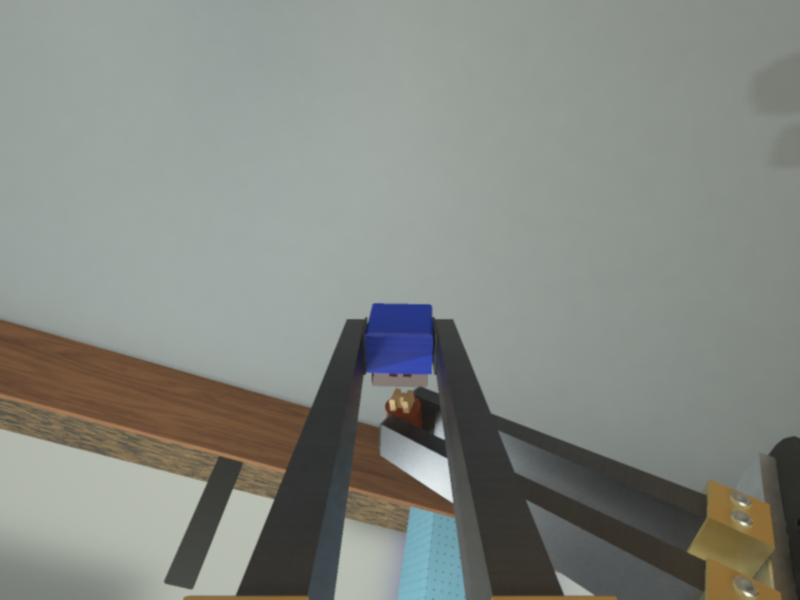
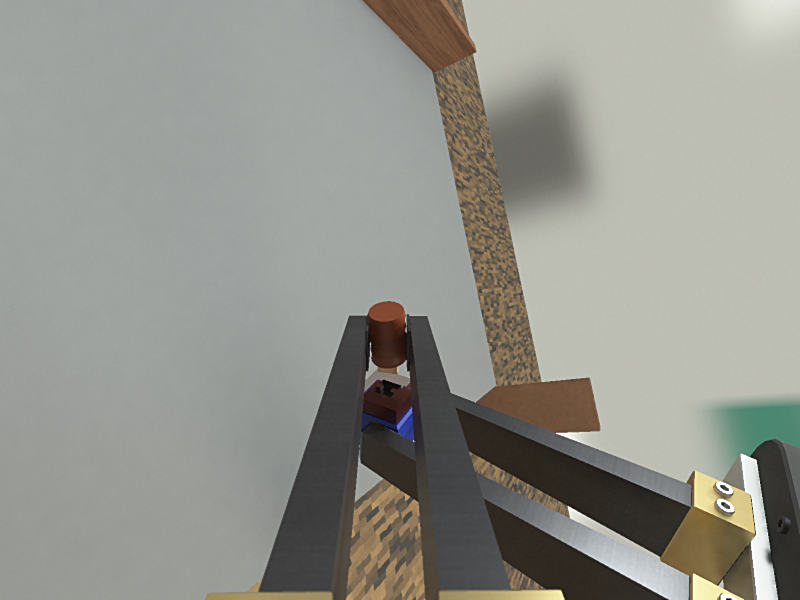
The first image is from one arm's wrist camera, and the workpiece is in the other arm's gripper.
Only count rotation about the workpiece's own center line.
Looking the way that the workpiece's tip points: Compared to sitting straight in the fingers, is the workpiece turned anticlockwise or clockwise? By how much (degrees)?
Clockwise, 14.5°

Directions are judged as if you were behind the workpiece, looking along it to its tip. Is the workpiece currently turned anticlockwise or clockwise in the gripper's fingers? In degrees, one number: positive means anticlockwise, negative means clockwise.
-14.5

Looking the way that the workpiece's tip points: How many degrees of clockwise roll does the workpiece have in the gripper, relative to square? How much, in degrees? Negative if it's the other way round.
14.5

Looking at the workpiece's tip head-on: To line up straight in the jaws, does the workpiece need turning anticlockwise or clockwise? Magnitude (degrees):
Clockwise, 14.5°
